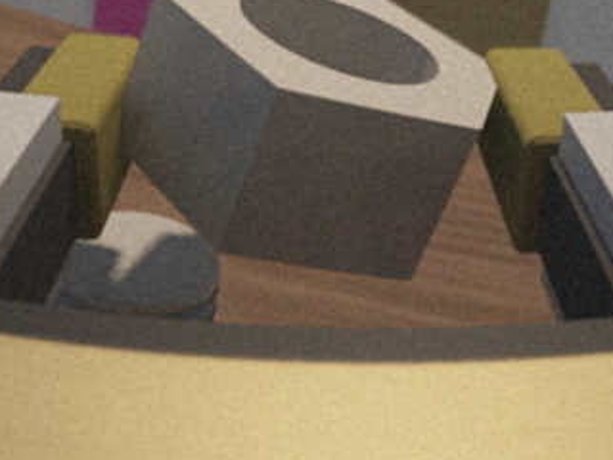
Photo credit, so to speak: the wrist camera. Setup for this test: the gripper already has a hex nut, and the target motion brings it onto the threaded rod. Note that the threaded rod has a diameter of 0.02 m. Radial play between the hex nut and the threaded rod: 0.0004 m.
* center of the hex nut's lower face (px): (284, 177)
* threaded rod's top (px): (134, 254)
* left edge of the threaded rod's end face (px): (54, 240)
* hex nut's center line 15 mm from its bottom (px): (333, 51)
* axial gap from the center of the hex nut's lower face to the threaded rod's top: 13.2 mm
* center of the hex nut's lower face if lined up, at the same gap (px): (143, 152)
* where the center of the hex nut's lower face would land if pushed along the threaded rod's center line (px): (268, 279)
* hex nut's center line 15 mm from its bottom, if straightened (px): (305, 45)
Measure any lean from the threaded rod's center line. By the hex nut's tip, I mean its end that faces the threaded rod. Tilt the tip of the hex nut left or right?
Right
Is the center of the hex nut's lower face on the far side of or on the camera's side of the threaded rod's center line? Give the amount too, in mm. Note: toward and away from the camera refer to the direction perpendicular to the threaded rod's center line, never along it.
camera's side, 1.5 mm
